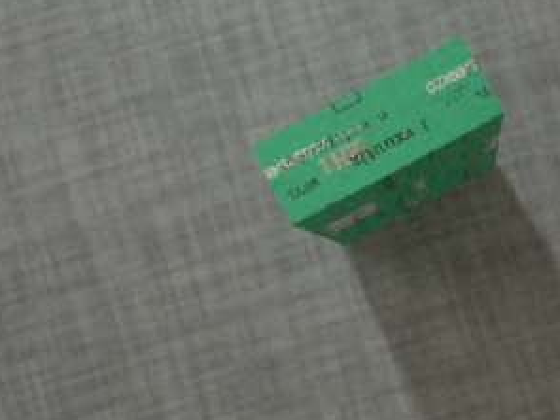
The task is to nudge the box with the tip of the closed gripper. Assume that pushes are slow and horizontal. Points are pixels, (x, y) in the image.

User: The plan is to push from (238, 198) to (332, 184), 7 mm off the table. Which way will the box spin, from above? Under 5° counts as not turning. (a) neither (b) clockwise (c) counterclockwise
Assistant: a
